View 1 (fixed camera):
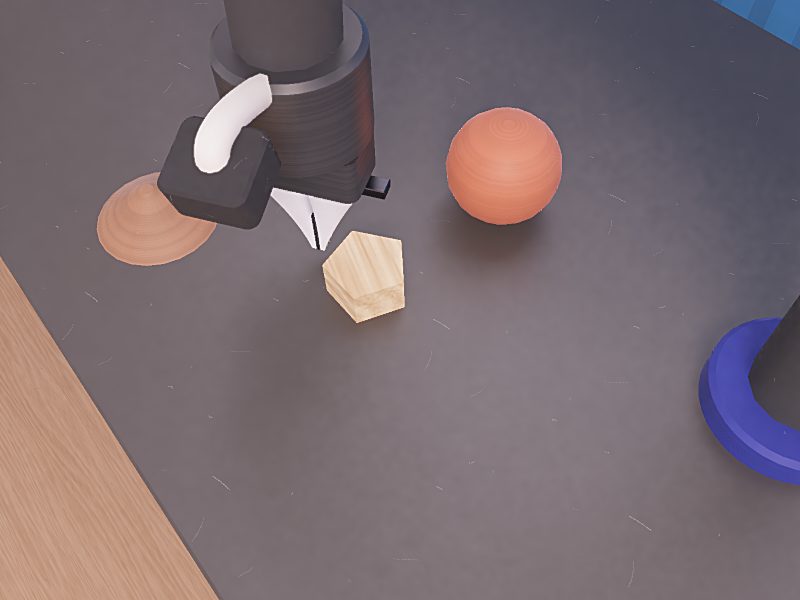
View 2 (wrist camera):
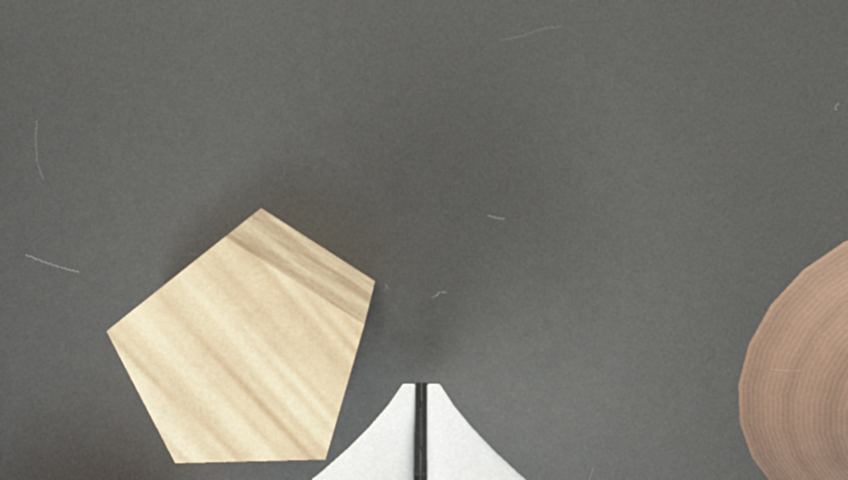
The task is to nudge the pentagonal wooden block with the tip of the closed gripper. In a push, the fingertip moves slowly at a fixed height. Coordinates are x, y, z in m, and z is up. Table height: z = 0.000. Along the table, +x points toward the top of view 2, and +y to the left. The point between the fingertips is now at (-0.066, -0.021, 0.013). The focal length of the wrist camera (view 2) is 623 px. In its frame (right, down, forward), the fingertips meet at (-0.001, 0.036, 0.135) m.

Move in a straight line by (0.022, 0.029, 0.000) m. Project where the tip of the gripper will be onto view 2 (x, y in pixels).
(282, 310)

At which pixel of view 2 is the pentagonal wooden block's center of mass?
(257, 339)

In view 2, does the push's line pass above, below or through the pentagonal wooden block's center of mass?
Above it

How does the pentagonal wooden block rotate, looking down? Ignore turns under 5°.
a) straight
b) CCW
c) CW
b
